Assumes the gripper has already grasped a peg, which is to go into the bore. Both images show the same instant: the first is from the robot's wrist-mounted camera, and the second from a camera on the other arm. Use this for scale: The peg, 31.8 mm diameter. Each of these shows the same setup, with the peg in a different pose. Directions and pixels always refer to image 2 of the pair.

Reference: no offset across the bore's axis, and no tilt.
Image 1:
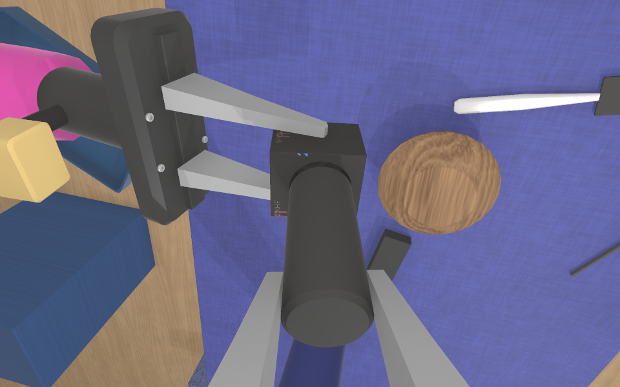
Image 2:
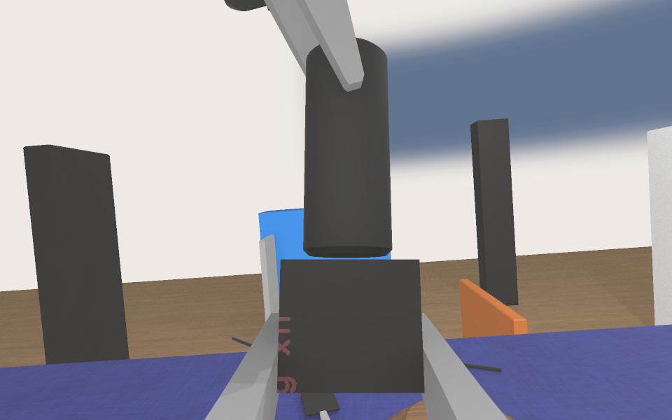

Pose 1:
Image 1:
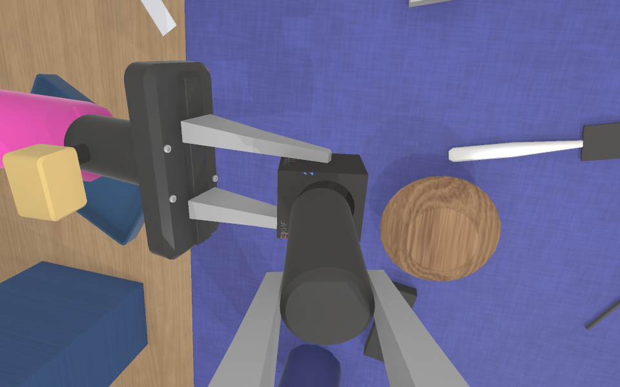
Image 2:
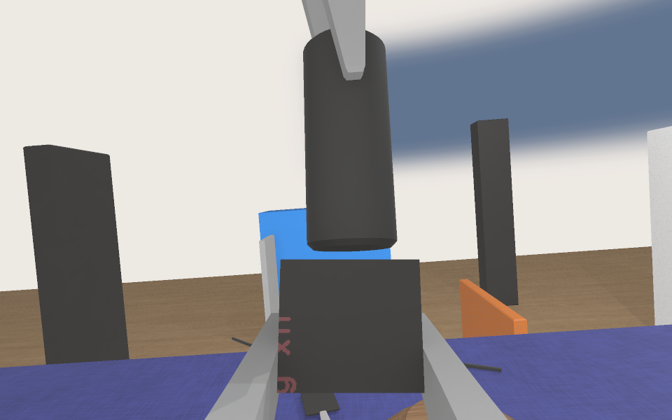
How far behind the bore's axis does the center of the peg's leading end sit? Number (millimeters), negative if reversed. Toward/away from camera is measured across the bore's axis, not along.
-2
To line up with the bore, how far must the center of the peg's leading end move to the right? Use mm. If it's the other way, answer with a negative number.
-2
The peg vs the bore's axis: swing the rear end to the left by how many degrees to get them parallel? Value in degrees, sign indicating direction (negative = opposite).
-2
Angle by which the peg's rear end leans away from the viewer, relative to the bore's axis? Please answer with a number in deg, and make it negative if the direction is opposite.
0
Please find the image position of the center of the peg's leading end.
[352, 248]
